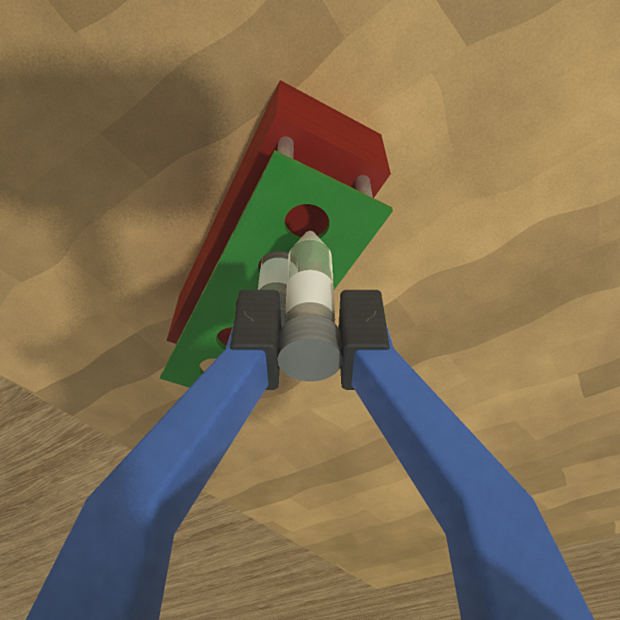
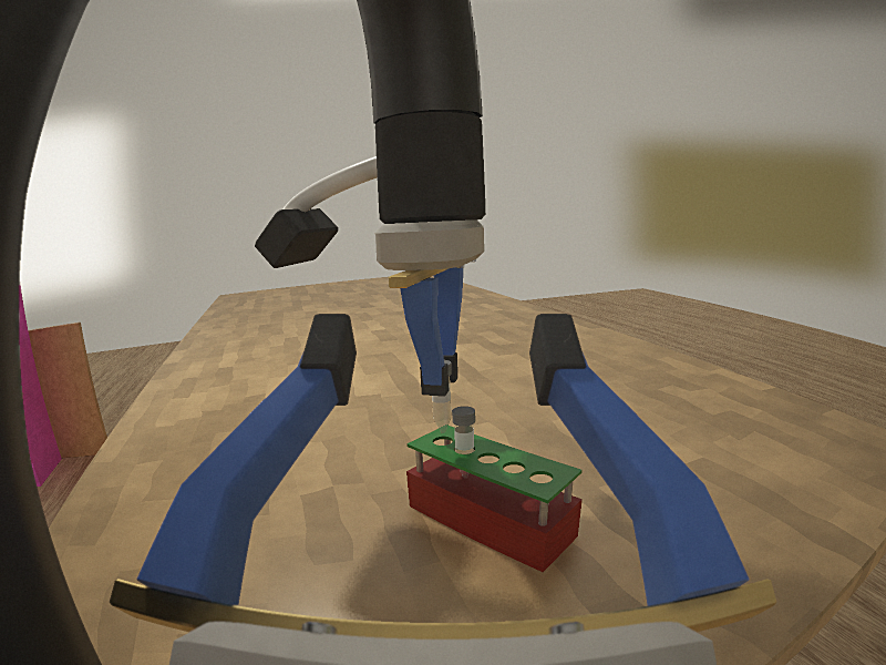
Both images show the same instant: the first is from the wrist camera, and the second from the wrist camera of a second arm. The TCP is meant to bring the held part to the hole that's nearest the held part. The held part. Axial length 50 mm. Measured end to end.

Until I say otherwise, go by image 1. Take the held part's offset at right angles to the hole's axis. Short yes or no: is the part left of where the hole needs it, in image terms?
No
